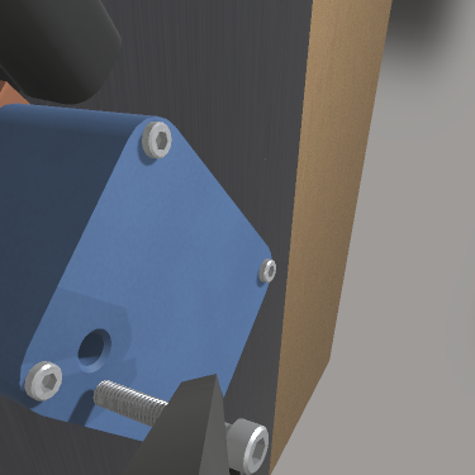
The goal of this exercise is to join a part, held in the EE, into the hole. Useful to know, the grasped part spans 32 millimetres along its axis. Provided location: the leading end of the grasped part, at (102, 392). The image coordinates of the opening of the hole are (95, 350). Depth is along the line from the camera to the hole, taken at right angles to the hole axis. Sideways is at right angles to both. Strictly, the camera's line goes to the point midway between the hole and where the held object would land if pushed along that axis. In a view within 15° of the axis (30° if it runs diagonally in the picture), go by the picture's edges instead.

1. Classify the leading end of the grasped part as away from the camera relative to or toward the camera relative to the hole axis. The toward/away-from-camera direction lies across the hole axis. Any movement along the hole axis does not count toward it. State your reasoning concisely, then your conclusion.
Tip at (102, 392), hole at (95, 350)
Gap along the axis ≈ 2.2 mm
Pushed straight in, it lands at (93, 389)
Its miss has a component of 14.7 px away from the camera
Scale that way ≈ 3.55 px/mm
Offset = 14.7 / 3.55 = 4.1 mm
Final answer: Away
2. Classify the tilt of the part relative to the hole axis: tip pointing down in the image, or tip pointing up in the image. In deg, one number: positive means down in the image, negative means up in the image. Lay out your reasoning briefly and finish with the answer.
Tip at (102, 392)
30 mm back along its center line: (245, 446)
If it were straight, that would be at (242, 454)
The difference has a component of 9.1 px up in the image
At about 6.6 px/mm, that's 9.1 / 6.6 = 1.4 mm
Its rear end leans asin(1.4 / 30) = 3° that way, so its tip points down in the image
Final answer: 3
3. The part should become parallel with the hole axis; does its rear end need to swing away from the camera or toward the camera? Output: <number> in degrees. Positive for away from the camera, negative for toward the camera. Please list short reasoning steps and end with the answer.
Tip at (102, 392)
30 mm back along its center line: (245, 446)
If it were straight, that would be at (242, 454)
The difference has a component of 0.2 px away from the camera
At about 2.51 px/mm, that's 0.2 / 2.51 = 0.1 mm
Its rear end leans asin(0.1 / 30) = 0° that way
Final answer: 0
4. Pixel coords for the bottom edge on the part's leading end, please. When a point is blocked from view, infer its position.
(97, 405)
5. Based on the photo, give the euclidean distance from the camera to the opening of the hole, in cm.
10.2 cm
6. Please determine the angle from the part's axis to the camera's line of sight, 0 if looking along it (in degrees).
52°
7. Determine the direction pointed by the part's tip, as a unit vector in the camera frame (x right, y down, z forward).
[-0.85, -0.20, 0.49]
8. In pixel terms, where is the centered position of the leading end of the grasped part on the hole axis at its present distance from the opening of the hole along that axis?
(103, 354)
